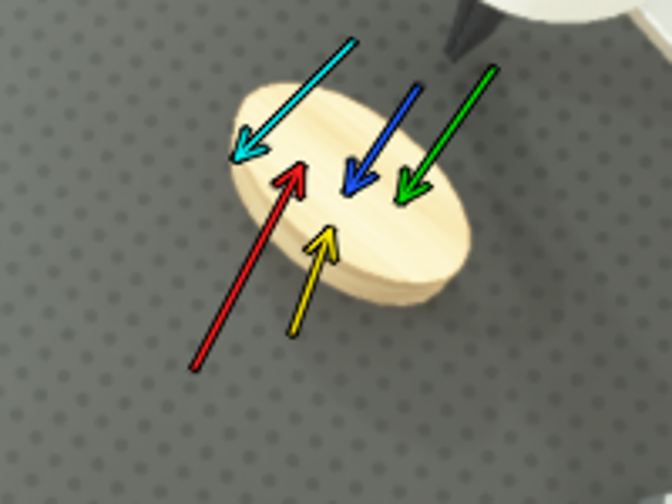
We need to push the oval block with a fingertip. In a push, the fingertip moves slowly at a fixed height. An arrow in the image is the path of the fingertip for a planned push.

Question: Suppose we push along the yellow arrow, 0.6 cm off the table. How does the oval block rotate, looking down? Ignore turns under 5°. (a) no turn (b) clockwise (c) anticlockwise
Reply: a
